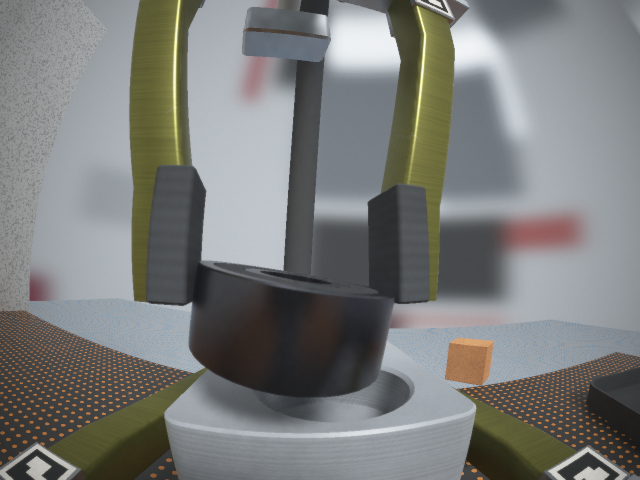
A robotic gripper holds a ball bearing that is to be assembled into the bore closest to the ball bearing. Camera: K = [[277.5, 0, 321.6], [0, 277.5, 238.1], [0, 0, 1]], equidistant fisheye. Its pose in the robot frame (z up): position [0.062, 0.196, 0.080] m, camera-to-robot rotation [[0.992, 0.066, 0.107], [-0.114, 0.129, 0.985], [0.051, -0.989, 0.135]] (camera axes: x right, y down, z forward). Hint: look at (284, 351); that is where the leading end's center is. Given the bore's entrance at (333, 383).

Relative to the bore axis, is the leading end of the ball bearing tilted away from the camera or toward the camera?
away

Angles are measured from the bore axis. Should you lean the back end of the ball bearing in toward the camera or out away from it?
away

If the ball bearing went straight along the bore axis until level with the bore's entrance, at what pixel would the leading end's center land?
(286, 406)

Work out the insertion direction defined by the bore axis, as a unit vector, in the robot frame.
[0.05, 0.00, -1.00]

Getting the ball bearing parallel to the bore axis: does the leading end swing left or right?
right

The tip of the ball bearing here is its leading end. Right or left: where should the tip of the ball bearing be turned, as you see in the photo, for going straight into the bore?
right

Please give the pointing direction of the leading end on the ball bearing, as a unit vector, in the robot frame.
[-0.11, 0.06, -0.99]

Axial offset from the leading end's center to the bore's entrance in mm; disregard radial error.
12.6 mm

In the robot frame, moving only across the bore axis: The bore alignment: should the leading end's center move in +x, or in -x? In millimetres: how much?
+x, 12.0 mm

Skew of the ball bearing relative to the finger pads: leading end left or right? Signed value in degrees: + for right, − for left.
-8

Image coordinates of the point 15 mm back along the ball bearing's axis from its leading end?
(296, 279)

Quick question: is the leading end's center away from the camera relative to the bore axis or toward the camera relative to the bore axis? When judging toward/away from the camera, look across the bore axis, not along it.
toward

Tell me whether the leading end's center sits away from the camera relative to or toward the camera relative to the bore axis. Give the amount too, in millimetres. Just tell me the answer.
toward, 13.5 mm

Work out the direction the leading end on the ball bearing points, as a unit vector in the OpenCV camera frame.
[-0.17, 0.98, -0.09]

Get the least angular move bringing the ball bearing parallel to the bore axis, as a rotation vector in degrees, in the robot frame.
[-4, -9, 0]

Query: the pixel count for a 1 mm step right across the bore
3.9

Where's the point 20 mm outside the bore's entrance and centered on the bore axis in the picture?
(334, 308)
